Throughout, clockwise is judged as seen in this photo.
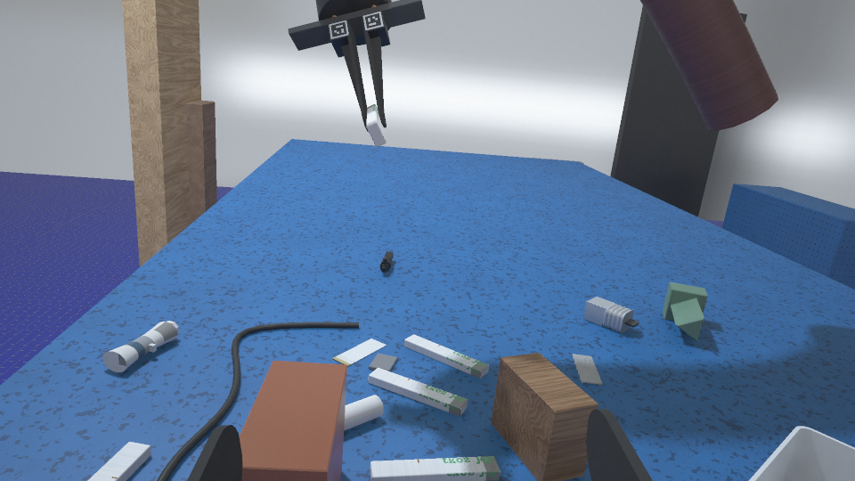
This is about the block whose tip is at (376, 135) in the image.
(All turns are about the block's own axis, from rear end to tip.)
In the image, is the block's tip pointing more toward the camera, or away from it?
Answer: toward

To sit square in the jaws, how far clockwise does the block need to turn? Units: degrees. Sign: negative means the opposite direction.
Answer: 11
